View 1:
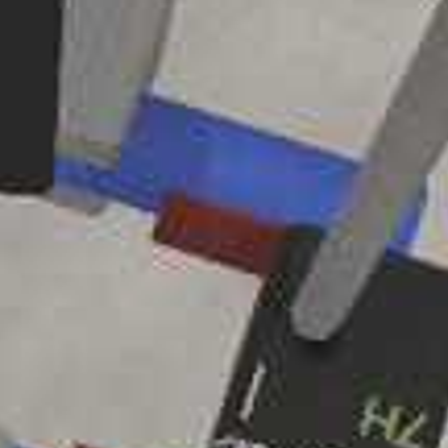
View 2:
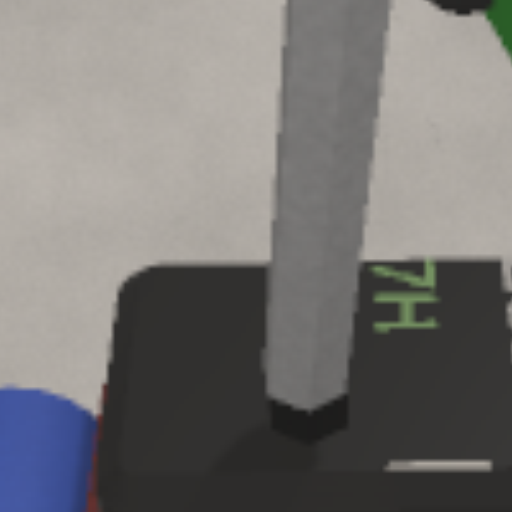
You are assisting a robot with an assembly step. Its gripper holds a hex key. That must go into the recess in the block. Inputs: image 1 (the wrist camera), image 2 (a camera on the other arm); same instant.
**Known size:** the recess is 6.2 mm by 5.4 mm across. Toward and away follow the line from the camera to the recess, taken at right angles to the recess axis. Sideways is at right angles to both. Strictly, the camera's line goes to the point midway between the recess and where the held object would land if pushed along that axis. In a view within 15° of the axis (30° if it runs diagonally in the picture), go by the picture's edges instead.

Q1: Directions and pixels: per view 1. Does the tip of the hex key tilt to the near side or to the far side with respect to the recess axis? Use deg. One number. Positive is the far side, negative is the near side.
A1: 5
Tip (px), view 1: (314, 317)
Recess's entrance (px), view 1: (317, 338)
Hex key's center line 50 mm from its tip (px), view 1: (427, 108)
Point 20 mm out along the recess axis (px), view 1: (361, 259)
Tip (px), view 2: (304, 381)
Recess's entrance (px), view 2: (308, 409)
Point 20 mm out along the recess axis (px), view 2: (298, 179)
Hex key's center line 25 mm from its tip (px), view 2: (331, 64)
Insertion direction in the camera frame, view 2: [0.00, 0.71, 0.71]
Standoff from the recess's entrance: 4.2 mm
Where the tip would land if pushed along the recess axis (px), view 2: (305, 424)
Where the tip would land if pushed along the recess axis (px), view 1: (306, 333)
